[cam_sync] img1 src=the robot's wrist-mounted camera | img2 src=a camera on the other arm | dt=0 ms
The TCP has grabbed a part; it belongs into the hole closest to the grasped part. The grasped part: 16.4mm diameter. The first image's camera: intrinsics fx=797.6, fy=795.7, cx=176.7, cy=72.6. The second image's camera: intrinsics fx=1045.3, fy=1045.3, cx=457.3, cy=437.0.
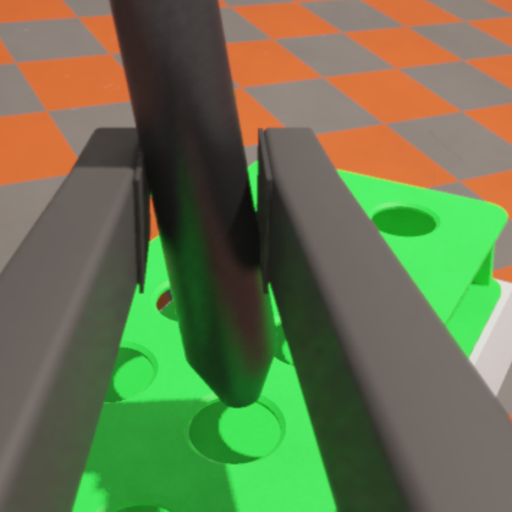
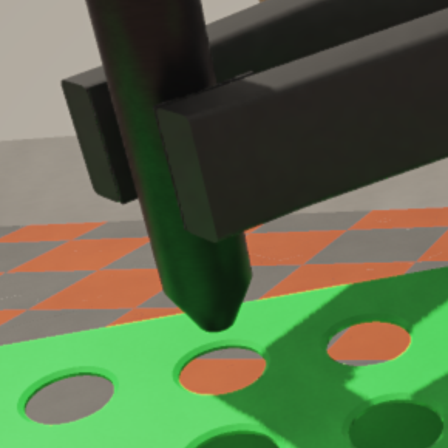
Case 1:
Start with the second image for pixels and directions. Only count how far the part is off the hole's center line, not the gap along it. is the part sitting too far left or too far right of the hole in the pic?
too far right

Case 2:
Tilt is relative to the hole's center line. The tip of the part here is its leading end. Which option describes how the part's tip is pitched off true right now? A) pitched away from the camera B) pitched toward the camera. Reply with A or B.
A

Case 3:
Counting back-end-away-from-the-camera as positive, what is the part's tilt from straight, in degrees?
-8 degrees

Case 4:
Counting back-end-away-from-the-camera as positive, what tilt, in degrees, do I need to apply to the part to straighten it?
8 degrees

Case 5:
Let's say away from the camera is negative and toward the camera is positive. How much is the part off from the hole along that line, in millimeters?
-2.3 mm

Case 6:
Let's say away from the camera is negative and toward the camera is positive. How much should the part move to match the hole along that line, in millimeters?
+2.3 mm

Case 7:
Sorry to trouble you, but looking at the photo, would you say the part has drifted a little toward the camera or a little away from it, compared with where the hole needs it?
away
